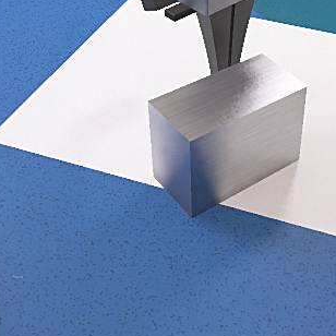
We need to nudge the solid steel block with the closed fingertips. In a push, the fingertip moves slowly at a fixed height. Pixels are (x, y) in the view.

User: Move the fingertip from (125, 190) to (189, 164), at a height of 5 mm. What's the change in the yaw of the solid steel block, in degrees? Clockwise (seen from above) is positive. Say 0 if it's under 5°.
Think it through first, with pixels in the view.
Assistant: In the view, it goes mostly right.
The center of mass is at (228, 132). Projected to the push's height, it's at (227, 163).
The push's line passes above the center of mass.
Pushing right, above the center of mass, turns it clockwise.
Answer: 10
